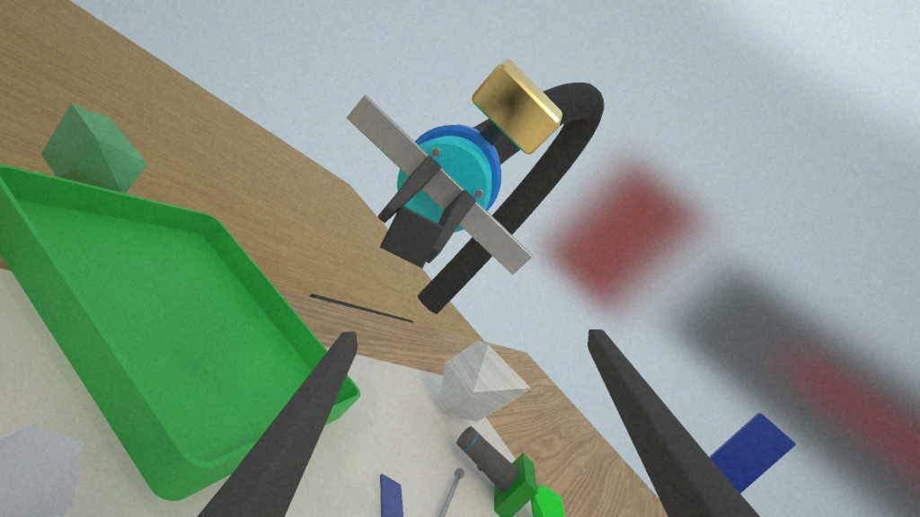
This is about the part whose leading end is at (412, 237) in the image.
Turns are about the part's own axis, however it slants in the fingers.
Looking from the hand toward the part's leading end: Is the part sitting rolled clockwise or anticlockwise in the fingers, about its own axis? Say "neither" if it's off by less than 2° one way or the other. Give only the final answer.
clockwise
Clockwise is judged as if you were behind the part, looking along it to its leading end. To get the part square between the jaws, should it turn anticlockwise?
yes
